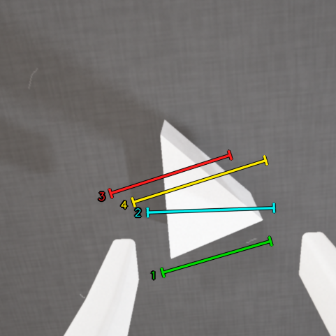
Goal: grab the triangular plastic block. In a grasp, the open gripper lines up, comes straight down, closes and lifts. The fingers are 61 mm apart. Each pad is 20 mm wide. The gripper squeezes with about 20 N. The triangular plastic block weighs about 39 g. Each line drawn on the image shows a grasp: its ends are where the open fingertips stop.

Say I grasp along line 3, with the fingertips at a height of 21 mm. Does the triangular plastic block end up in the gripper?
Yes.
